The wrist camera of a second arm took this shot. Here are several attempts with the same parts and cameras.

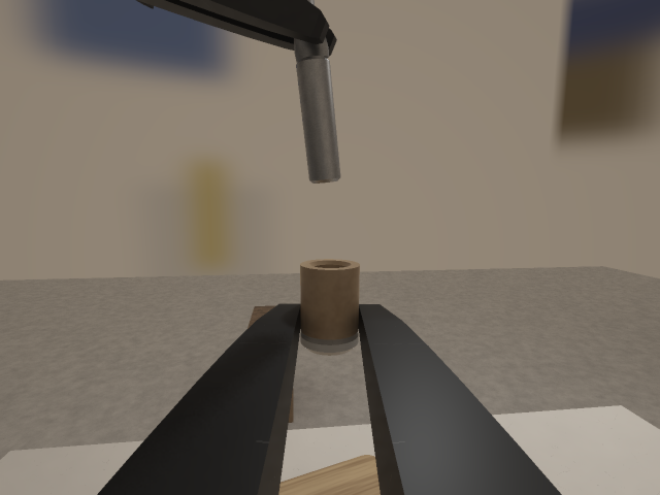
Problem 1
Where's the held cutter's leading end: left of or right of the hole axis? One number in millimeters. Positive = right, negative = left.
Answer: -1.5
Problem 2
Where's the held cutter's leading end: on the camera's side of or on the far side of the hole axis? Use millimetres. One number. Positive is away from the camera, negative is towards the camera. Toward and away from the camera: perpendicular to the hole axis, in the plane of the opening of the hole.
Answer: 5.7
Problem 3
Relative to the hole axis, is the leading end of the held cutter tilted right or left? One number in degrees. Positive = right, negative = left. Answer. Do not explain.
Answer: 6

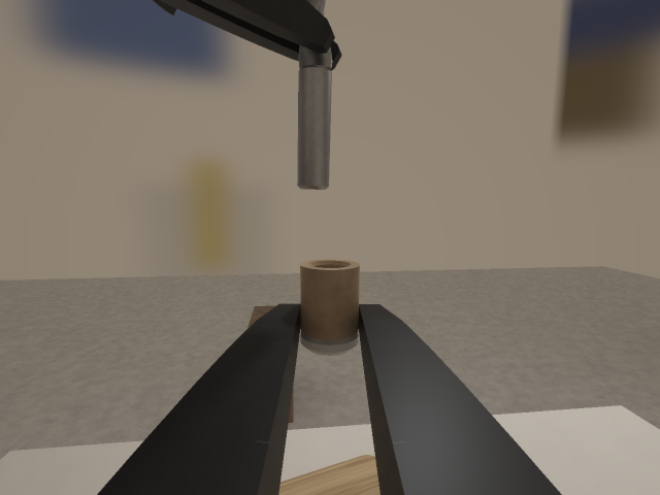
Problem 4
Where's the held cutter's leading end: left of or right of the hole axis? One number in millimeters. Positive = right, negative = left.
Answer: -4.9
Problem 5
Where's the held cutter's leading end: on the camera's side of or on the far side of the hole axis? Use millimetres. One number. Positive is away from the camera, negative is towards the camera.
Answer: 5.5
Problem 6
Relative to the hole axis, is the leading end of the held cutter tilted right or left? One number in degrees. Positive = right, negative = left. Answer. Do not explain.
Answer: -1

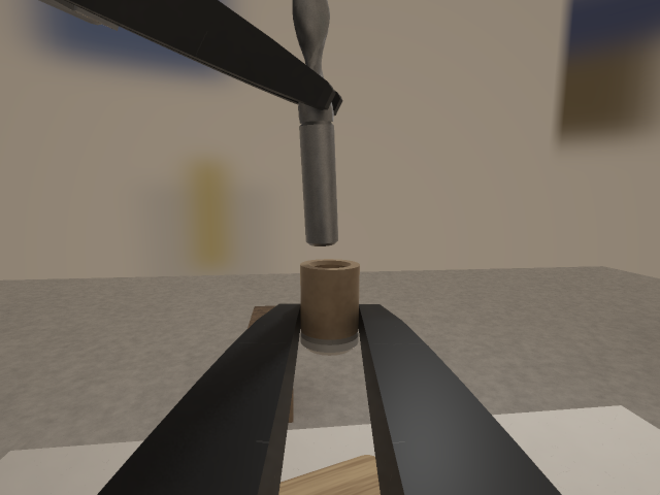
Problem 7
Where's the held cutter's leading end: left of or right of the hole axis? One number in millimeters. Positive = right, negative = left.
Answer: -2.2
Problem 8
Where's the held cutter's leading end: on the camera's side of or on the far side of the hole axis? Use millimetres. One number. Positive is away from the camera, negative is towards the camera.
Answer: 0.6
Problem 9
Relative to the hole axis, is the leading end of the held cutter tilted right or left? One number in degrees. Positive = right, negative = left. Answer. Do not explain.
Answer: 3

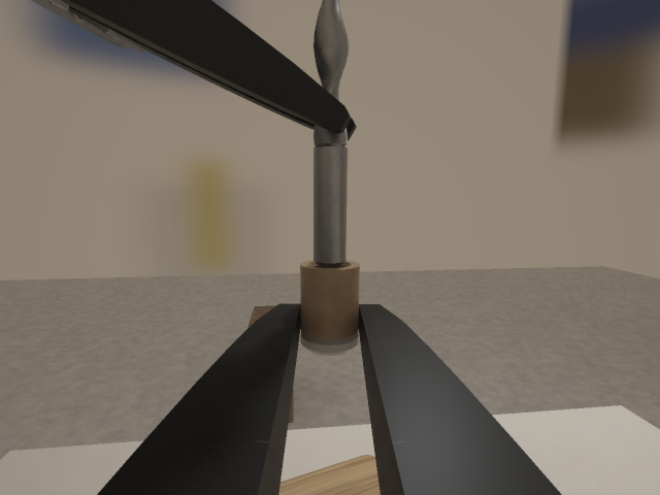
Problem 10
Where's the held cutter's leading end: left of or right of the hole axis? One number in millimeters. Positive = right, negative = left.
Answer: -0.1
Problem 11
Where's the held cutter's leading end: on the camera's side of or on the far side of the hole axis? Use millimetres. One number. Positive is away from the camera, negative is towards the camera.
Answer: -0.1
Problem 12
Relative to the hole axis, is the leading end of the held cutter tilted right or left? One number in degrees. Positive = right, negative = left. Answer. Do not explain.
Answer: 0
